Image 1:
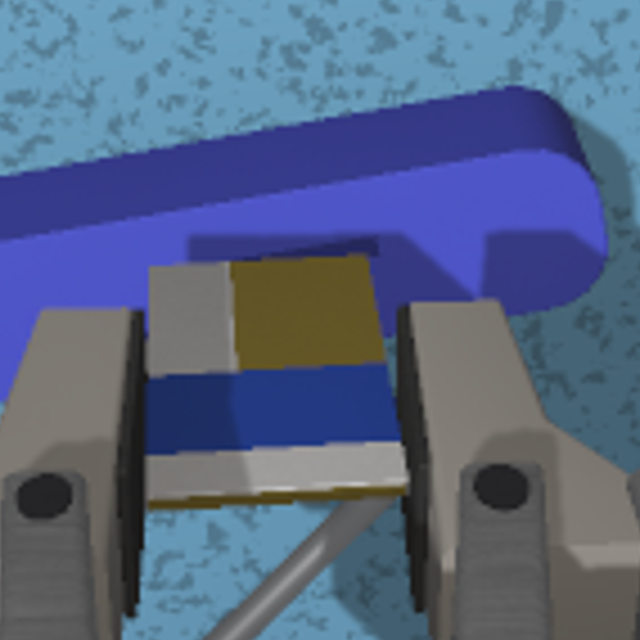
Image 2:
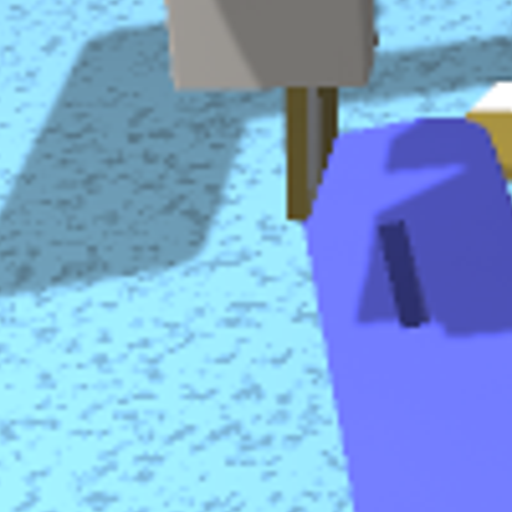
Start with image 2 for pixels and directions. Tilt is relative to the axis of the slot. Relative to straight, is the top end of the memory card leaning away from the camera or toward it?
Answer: It leans 3 degrees away from the camera.

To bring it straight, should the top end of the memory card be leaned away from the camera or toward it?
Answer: Lean it 3 degrees toward the camera.

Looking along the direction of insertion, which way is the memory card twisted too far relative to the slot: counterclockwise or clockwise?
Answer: clockwise

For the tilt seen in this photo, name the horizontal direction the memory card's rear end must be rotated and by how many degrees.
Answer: Left, 10°

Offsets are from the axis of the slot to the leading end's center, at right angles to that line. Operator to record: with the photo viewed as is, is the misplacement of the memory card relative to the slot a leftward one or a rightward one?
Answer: Leftward

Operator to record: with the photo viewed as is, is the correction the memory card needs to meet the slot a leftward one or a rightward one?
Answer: Rightward
